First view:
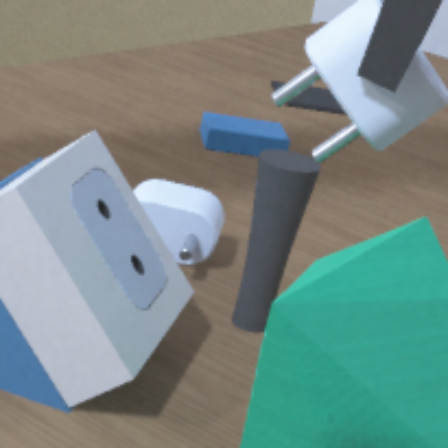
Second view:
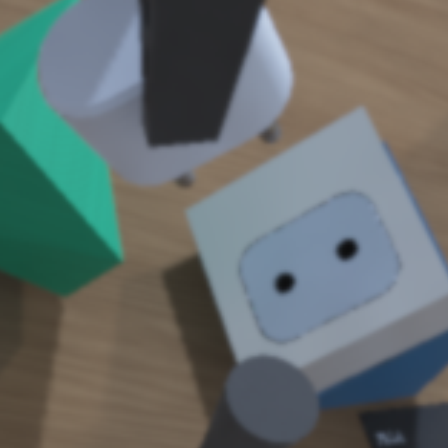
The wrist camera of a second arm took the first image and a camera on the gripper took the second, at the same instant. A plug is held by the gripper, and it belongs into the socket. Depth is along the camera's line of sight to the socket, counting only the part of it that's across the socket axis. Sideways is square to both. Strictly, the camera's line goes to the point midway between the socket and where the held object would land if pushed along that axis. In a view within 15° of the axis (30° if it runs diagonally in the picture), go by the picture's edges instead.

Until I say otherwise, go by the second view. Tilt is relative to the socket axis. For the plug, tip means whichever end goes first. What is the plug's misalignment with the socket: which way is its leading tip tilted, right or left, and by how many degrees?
Left, 3.4 degrees

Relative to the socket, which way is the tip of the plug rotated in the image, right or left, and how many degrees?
Left, 3.4 degrees

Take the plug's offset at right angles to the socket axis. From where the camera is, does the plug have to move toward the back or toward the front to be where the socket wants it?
back

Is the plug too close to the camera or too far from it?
Too close

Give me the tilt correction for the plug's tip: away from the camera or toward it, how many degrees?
Toward the camera, 4.3°

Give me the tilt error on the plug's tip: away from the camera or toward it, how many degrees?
Away from the camera, 4.3°

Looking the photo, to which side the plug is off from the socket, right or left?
Right

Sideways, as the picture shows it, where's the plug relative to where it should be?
Too far right
